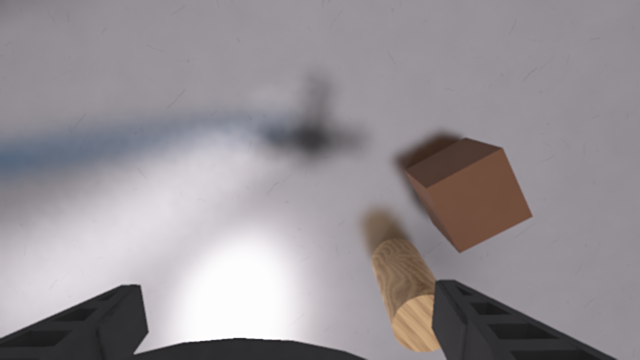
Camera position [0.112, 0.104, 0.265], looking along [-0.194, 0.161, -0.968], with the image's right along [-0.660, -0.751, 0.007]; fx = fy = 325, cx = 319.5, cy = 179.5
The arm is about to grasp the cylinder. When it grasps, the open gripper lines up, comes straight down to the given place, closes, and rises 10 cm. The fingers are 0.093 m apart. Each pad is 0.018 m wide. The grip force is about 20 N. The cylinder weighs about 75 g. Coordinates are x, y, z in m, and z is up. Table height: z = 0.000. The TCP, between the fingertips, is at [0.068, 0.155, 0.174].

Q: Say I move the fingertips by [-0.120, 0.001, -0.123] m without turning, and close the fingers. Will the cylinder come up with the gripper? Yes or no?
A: Yes

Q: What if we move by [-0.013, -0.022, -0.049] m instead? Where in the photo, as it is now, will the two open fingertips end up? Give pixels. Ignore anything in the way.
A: [253, 232] and [452, 230]

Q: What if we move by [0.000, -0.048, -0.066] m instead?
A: [278, 168] and [464, 165]
